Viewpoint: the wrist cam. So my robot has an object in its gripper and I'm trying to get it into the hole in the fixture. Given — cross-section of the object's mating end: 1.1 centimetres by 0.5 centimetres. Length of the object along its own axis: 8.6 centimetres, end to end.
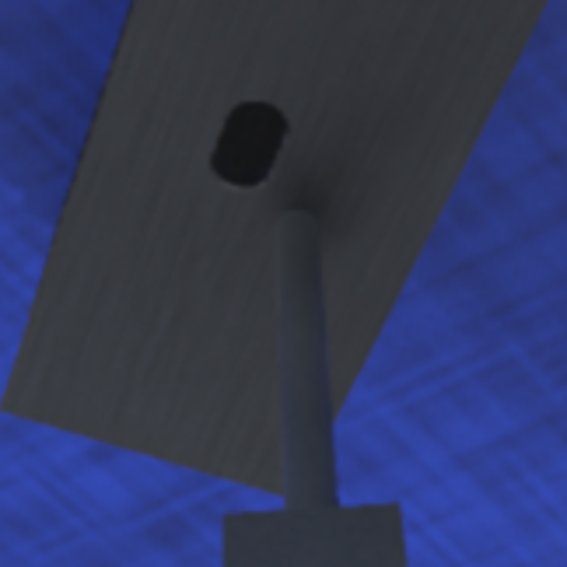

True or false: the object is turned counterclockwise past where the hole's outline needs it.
True

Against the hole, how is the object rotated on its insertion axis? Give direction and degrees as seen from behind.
Anticlockwise 22°

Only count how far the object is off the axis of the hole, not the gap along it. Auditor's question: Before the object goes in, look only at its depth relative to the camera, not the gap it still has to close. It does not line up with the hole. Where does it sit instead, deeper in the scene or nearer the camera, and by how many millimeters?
Deeper in the scene, 11.8 mm

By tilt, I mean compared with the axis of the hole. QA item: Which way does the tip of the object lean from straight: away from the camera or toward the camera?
The tip leans 14° away from the camera.

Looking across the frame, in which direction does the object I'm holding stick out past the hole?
To the right.

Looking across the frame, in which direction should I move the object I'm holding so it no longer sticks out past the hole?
To the left.

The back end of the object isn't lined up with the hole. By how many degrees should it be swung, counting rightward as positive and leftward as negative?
-6°

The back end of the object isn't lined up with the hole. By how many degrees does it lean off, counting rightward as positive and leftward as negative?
+6°

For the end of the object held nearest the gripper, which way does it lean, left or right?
right
